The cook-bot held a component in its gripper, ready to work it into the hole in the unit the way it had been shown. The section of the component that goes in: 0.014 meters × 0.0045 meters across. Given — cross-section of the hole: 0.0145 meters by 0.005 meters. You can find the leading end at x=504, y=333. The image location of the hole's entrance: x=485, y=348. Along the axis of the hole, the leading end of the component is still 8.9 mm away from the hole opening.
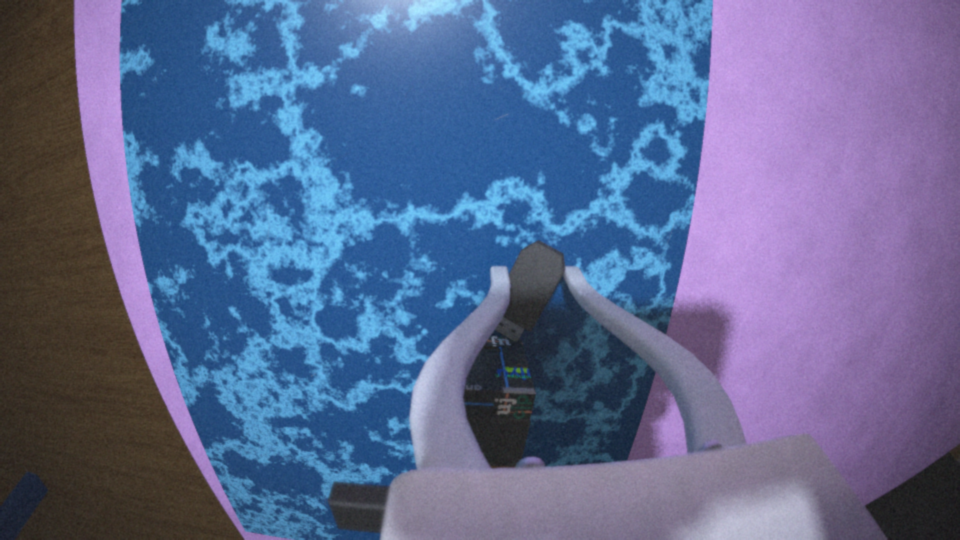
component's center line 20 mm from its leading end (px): x=523, y=297
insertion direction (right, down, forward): [-0.11, 0.92, 0.38]
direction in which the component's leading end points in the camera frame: [-0.40, 0.85, 0.35]
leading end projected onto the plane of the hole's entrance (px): x=501, y=349
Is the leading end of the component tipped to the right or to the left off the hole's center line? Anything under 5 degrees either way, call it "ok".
left
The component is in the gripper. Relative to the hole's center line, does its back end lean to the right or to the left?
right
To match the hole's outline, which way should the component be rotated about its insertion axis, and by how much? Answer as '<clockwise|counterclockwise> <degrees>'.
counterclockwise 23
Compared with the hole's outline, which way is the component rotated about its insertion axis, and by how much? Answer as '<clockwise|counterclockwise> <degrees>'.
clockwise 23
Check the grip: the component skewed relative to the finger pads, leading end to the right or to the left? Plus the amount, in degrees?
left, 24 degrees
